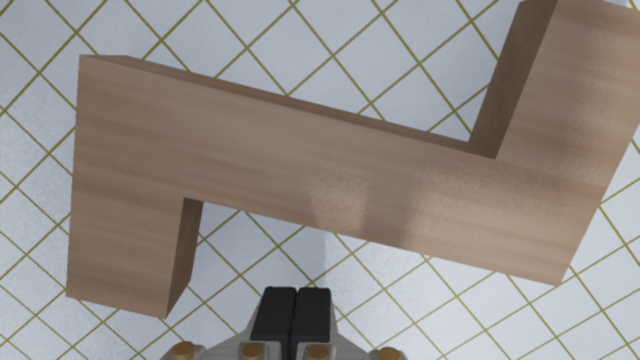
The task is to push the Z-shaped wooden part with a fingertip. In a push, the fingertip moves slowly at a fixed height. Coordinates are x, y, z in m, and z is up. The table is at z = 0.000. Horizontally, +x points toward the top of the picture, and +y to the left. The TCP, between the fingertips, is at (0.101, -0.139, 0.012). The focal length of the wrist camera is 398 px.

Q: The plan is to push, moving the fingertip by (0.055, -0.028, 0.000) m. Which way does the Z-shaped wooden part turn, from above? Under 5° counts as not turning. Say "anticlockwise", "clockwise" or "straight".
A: anticlockwise
